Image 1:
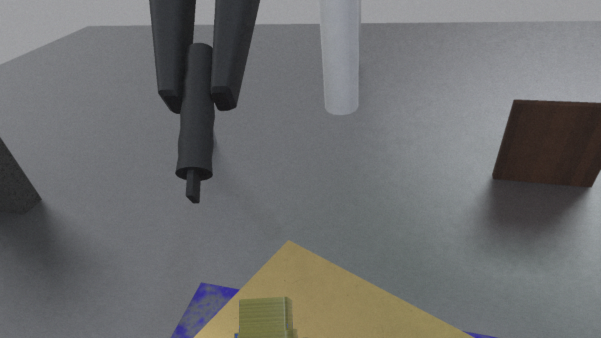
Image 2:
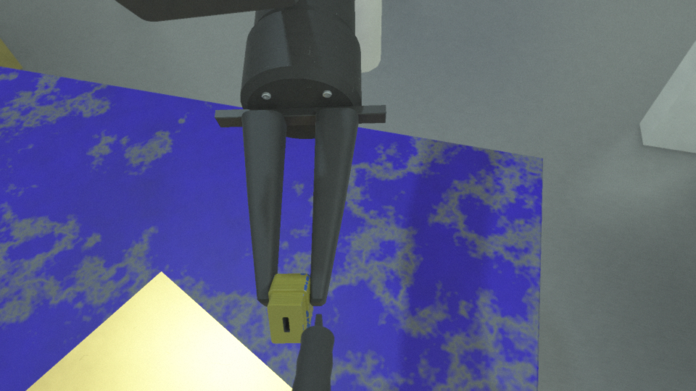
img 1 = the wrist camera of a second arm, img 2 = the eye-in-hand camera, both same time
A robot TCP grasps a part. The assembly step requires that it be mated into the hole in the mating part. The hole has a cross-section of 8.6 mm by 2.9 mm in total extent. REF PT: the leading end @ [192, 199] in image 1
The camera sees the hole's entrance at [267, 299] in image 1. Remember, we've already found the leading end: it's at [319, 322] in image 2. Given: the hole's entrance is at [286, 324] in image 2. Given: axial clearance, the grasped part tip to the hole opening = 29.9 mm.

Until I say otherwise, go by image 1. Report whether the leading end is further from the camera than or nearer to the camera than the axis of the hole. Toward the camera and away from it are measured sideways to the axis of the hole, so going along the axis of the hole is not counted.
nearer
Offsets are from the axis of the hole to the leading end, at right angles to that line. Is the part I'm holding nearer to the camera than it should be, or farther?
It's nearer than it should be.
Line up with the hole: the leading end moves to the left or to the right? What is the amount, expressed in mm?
25 mm right
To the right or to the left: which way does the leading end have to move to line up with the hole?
right
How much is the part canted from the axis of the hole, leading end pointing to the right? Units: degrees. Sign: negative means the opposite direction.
+0.4
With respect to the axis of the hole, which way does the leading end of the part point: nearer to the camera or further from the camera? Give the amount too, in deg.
1.2 degrees nearer
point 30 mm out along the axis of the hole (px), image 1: [266, 216]
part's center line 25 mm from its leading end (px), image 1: [196, 131]
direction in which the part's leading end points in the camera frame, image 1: [0.06, 0.91, -0.40]
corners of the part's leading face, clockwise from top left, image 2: [315, 313], [321, 313], [323, 330], [317, 330]
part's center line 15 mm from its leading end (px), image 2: [316, 352]
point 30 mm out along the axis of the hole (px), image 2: [273, 375]
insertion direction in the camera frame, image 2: [0.03, -0.38, 0.92]
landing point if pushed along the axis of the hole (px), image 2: [326, 276]
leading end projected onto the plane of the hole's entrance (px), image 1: [186, 299]
